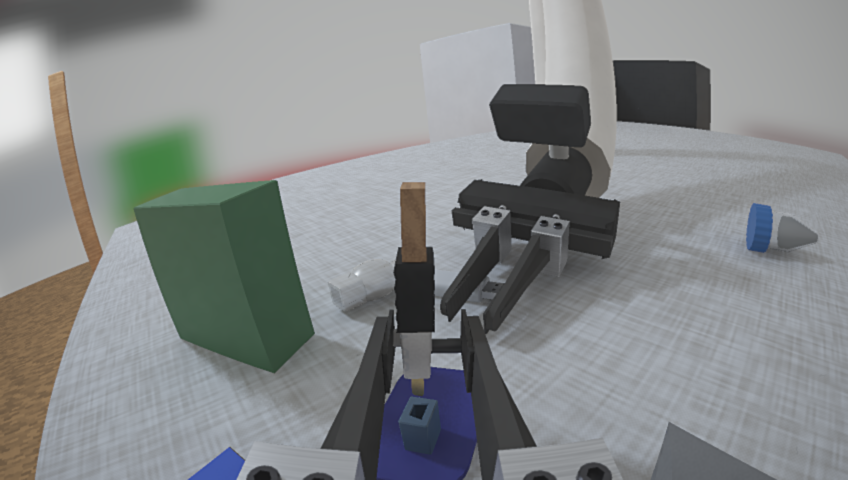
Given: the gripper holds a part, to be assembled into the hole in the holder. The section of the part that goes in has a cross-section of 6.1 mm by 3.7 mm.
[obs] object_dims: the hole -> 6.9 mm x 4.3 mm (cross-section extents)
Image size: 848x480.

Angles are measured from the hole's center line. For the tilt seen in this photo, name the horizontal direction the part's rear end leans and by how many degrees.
Right, 6°
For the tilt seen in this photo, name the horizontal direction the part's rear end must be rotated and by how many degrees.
Left, 6°
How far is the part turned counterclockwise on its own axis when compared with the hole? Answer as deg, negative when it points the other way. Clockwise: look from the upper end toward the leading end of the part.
17
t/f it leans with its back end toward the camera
false
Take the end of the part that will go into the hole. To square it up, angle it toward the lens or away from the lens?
Away from the lens
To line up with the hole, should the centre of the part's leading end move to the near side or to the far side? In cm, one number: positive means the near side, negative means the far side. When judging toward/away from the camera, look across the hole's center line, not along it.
0.22
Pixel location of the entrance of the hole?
(418, 410)
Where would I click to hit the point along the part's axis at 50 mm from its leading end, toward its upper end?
(414, 240)
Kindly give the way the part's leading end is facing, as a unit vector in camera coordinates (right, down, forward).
[0.01, 0.95, 0.30]
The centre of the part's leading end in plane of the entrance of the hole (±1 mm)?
No
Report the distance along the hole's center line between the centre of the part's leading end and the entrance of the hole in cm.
0.62 cm
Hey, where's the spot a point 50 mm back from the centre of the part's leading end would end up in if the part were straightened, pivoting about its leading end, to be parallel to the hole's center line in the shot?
(395, 245)
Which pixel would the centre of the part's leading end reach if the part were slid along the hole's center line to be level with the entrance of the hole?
(420, 405)
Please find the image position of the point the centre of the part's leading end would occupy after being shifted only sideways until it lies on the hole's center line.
(416, 397)
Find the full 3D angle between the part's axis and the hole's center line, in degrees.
6°
